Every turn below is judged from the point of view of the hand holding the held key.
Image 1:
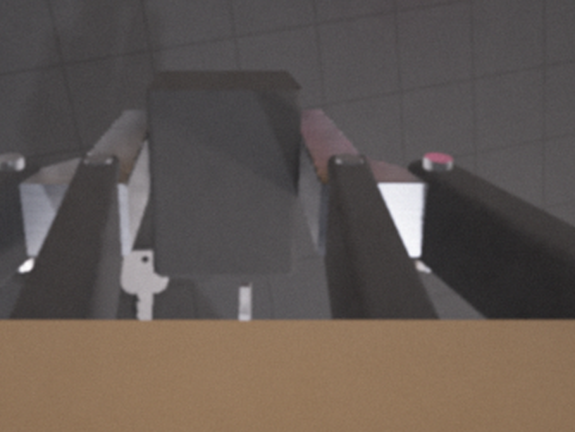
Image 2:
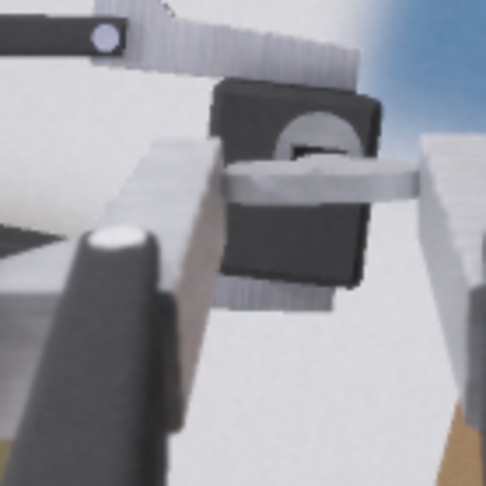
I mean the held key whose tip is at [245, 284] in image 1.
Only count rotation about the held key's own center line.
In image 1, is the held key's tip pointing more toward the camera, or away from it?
Toward
